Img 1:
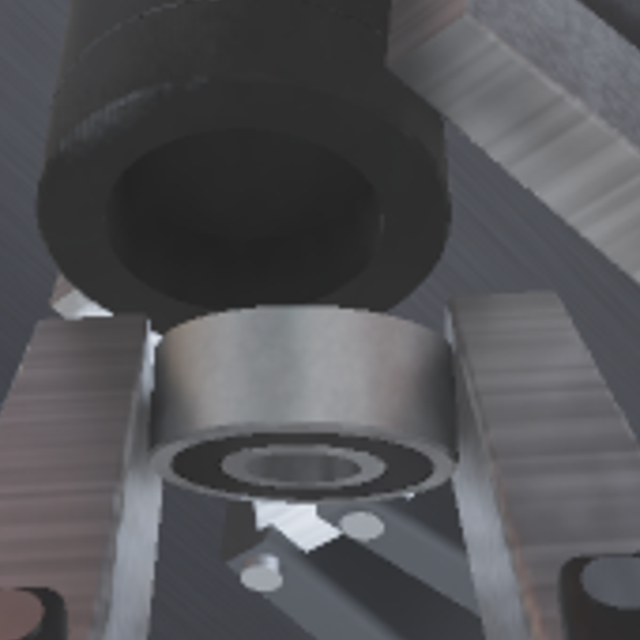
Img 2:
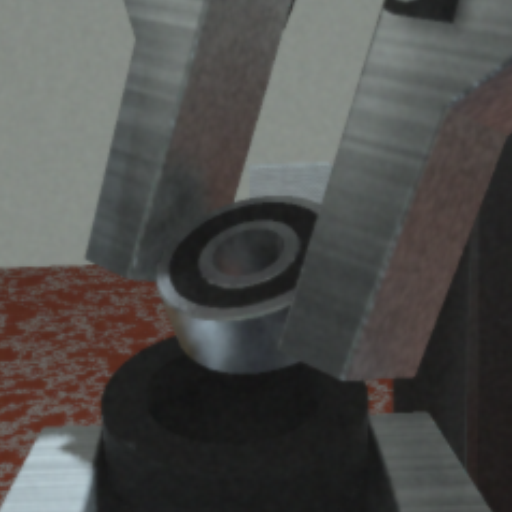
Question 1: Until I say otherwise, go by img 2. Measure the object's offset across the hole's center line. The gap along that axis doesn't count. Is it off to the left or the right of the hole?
right
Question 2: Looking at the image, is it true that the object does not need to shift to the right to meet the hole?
Yes
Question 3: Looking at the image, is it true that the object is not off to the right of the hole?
No
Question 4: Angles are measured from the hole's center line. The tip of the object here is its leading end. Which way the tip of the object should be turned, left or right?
It should be turned to the left.
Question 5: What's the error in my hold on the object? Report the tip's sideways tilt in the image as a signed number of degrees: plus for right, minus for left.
13°
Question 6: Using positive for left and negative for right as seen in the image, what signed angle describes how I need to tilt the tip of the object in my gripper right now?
13°
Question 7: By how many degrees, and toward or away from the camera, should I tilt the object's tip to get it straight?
12 degrees, toward the camera.
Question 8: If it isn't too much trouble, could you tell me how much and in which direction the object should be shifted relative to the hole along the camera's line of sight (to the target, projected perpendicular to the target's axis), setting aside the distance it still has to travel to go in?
2.9 mm away from the camera
